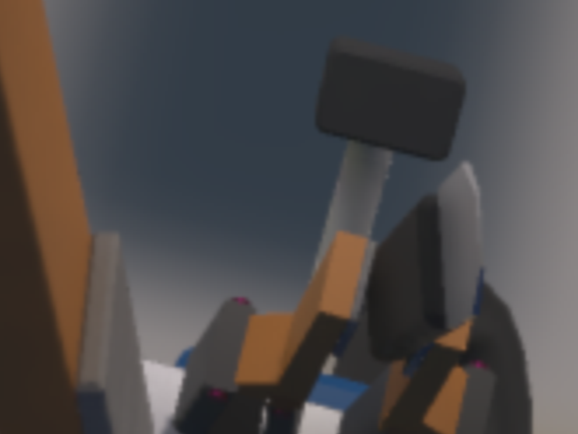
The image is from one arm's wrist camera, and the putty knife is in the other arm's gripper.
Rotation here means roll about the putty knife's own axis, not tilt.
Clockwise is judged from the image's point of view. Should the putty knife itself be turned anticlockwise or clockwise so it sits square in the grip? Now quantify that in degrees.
18° clockwise

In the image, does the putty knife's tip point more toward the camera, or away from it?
Toward
